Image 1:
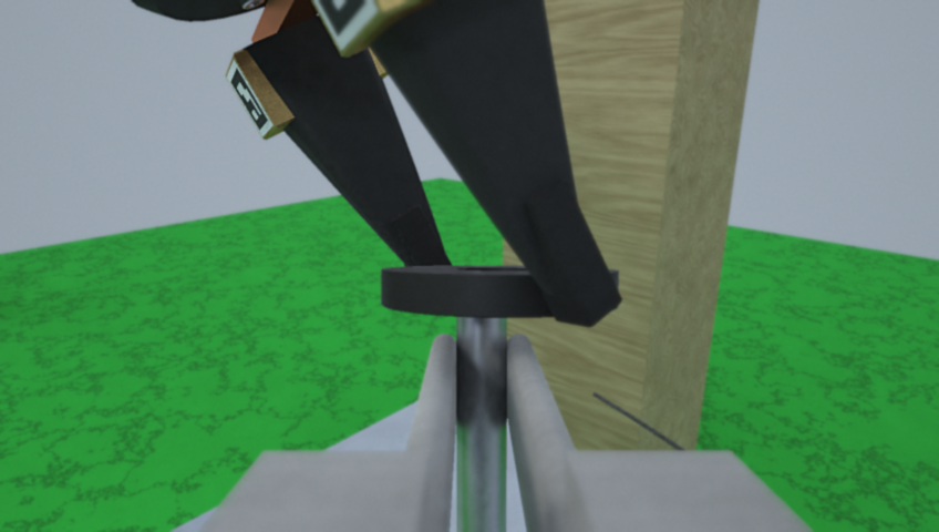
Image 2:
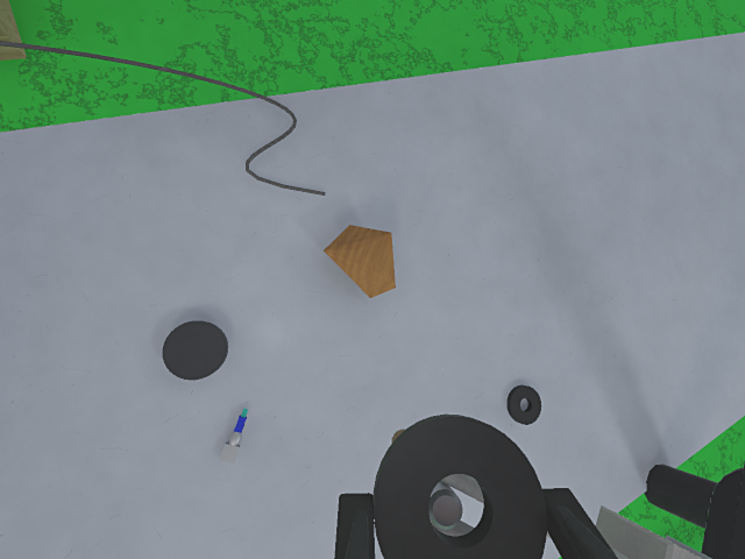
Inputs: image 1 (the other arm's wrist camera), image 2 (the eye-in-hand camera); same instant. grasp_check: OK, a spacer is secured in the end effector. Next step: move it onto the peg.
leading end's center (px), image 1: (498, 304)
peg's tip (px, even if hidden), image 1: (481, 307)
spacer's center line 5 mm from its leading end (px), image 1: (498, 279)
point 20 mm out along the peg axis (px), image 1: (481, 210)
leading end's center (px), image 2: (453, 500)
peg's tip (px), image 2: (446, 510)
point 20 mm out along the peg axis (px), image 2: (466, 542)
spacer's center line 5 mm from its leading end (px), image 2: (458, 507)
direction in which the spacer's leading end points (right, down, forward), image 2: [-0.03, 0.28, 0.96]
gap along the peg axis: 1 mm
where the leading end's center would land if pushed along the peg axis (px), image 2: (453, 500)
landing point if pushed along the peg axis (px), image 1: (498, 307)
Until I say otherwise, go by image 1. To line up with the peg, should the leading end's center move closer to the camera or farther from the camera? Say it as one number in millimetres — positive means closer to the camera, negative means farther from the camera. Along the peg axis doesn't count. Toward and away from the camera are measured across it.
-1
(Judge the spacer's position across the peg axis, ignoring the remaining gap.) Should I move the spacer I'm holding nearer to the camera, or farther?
I should move it farther.
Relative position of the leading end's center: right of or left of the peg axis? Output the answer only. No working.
right
